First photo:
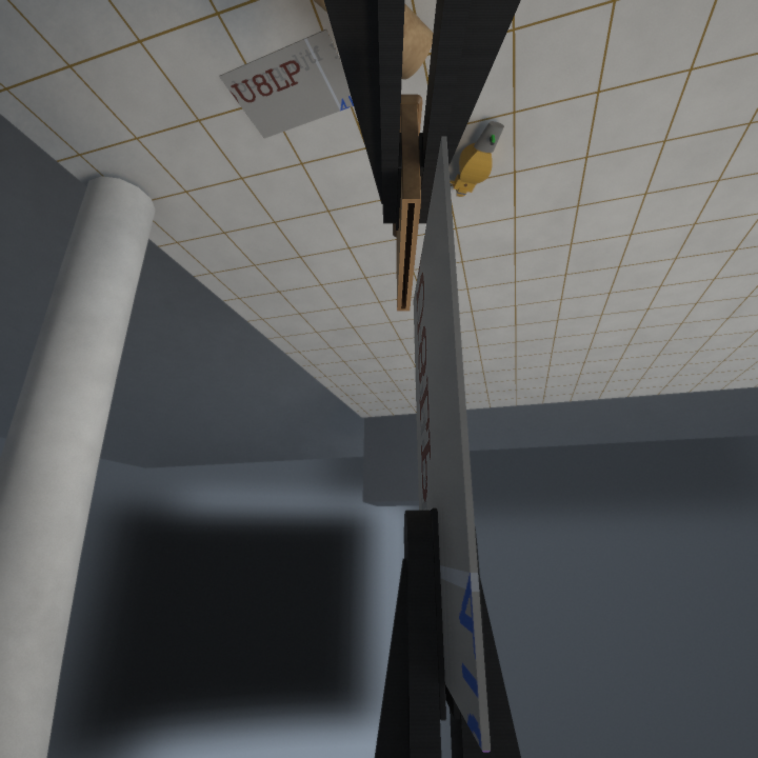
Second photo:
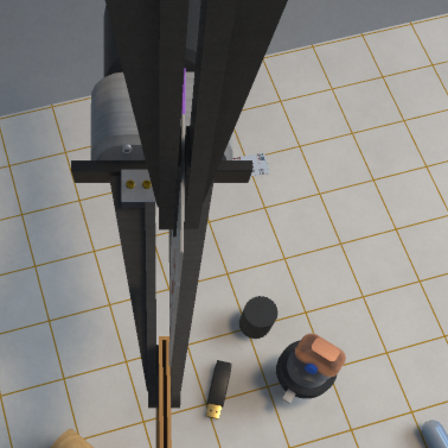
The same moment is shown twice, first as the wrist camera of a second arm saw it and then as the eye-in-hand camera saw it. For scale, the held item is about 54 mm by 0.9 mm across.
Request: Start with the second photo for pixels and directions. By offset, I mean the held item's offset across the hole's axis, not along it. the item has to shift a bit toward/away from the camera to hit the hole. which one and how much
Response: toward, 35.7 mm
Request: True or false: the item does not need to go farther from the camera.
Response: True
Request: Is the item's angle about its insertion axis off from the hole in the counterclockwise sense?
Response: No.
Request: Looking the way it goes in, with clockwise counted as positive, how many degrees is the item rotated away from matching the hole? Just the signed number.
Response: +2
